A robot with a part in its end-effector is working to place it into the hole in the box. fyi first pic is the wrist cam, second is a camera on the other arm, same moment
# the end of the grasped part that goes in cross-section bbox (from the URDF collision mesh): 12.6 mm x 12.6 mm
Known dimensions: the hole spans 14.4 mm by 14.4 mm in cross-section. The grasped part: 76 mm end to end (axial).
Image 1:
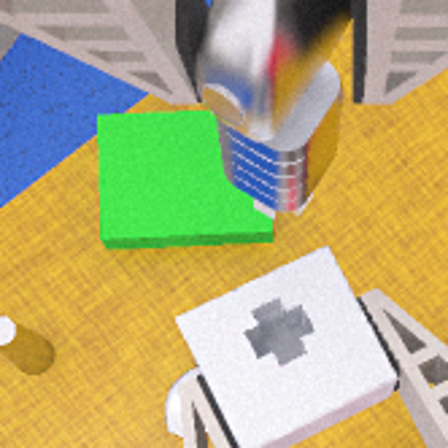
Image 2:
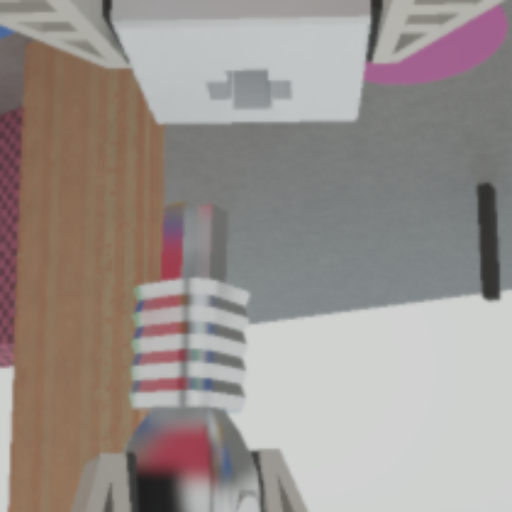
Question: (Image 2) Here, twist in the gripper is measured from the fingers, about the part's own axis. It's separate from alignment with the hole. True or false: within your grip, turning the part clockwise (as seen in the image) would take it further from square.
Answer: True
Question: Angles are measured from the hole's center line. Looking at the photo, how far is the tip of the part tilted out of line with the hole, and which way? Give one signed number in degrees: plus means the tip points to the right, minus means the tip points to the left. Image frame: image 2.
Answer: 2°
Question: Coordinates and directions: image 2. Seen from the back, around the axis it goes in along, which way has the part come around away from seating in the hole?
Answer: Counterclockwise
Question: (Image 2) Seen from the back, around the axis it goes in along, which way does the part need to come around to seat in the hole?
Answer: Clockwise
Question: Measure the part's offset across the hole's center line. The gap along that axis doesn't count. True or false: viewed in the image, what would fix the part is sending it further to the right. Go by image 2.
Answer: True
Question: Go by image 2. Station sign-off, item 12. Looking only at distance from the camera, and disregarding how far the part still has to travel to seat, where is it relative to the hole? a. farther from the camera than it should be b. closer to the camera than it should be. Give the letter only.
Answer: a
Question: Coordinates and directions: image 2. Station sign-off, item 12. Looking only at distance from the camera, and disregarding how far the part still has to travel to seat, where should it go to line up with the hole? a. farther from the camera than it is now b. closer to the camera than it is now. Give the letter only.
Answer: b
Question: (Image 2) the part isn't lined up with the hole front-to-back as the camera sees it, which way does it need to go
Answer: forward, toward the camera
